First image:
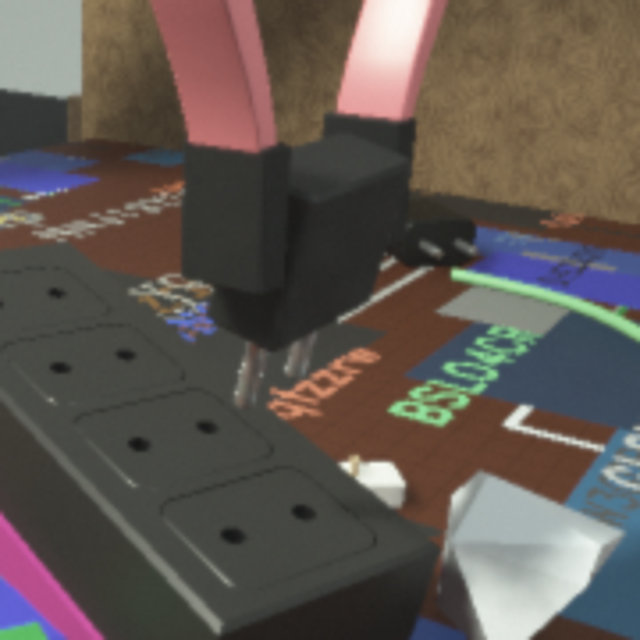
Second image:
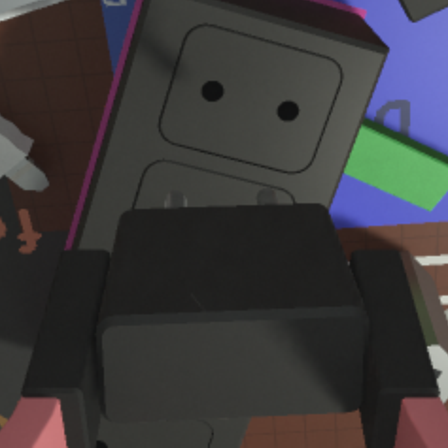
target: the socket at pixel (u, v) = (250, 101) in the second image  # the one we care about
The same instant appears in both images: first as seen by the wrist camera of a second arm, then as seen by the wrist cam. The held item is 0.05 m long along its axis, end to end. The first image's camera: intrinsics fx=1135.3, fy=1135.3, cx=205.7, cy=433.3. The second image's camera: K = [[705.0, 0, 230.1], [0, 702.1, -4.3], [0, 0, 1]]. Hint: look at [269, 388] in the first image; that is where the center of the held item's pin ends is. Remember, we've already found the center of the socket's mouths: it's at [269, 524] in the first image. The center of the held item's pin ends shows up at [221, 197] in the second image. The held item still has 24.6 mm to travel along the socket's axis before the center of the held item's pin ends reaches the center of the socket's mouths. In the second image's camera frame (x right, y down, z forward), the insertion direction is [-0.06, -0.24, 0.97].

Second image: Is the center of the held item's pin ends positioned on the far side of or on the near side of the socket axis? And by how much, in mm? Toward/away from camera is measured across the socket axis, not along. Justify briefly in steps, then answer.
The second image: tip at [221, 197], socket at [250, 101]
The first image: tip at [269, 388], socket at [269, 524]
Let g be the gap along the axis, d the offset away from the second image's camera, and s the offset to the right in the second image
s ≈ -9.8 mm
In the second image it looks 18.1 mm out along the axis: 0.39 g + 0.92 d + 0.07 s = 18.1
In the first image it looks 27.2 mm out along the axis: 0.81 g + 0.19 d - 0.56 s = 27.2
Solving: g = 24.4 mm, d = 10.1 mm
Answer: far side, 10.1 mm
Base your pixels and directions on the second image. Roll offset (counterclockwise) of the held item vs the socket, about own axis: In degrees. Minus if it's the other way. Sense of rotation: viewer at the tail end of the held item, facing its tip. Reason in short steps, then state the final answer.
Across its tip, its midline runs from [165, 199] to [276, 196]
Matched to the socket, that would run from [167, 184] to [274, 211]
So it's rolled about 18° counterclockwise
Answer: 18
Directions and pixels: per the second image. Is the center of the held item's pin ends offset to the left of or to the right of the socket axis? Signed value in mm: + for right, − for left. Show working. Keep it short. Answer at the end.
Tip at [221, 197], socket at [250, 101]
Gap along the axis ≈ 24.6 mm
Pushed straight in, it lands at [216, 145]
Its miss has a component of 40.8 px left
Scale that way ≈ 4.16 px/mm
Offset = 40.8 / 4.16 = 9.8 mm
Answer: -9.8
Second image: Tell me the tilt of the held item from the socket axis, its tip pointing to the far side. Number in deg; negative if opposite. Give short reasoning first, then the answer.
If it were straight, the held item would be seen about 30° from end-on
It's seen about 28° from end-on
Its tail end leans 30 - 28 = 2° to the near side, so its tip points to the far side
Answer: 2
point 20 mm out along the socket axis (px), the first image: [287, 445]
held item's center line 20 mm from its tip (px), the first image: [292, 304]
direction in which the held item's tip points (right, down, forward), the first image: [-0.19, 0.82, 0.55]
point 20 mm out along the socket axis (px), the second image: [259, 137]
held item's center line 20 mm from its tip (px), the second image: [225, 251]
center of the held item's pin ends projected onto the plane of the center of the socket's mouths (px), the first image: [249, 484]
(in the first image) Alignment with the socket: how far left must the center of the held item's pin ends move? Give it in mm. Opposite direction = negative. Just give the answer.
-6.1
